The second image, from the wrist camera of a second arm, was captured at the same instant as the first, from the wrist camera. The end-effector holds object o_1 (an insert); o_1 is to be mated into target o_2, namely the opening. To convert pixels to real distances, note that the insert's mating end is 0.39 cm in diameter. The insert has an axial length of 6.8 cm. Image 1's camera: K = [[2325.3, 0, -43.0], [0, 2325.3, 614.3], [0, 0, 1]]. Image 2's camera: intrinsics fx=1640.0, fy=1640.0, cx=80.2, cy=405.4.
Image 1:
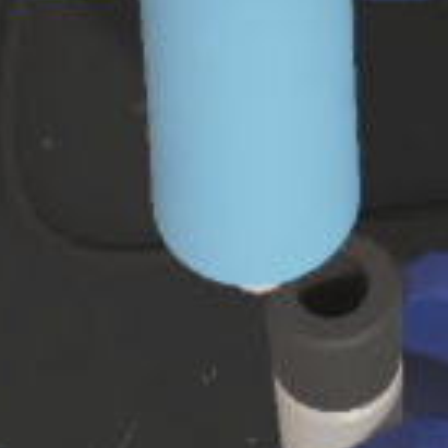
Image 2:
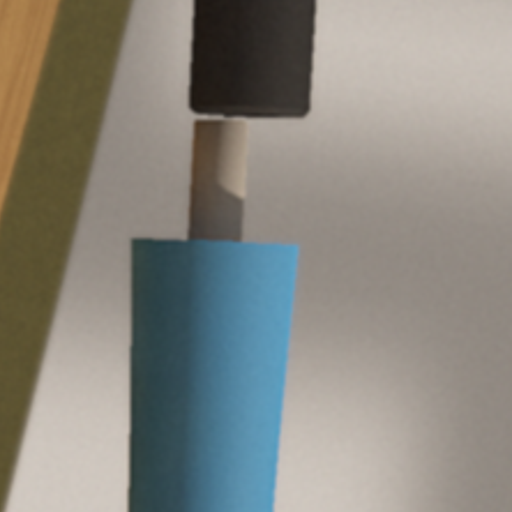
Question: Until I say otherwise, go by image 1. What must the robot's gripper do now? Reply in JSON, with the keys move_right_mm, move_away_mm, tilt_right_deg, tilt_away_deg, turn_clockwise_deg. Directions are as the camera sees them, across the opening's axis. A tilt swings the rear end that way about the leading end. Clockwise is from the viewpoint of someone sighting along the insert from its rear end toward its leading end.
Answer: {"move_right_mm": 4.2, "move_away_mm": -1.8, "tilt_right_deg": -2, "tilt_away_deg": 0, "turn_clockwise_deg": 0}

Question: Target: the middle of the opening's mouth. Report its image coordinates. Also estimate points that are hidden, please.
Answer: [332, 285]

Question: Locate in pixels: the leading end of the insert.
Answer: [259, 265]

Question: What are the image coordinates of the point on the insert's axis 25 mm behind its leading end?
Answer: [247, 27]

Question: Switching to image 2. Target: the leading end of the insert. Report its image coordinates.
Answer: [221, 120]

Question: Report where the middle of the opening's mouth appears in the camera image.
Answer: [248, 115]

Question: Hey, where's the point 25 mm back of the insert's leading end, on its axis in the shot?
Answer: [202, 476]

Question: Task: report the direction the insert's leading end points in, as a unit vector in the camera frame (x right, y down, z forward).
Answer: [0.05, -0.99, -0.10]

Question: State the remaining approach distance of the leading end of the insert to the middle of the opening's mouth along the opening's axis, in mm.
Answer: 0.2 mm

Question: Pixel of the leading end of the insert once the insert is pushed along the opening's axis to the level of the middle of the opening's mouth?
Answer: [221, 117]

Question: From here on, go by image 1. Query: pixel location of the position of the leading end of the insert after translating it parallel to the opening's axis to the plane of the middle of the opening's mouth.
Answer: [259, 266]

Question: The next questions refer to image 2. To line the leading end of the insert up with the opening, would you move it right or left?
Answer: right

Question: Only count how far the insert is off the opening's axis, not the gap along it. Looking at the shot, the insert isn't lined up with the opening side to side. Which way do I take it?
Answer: Right
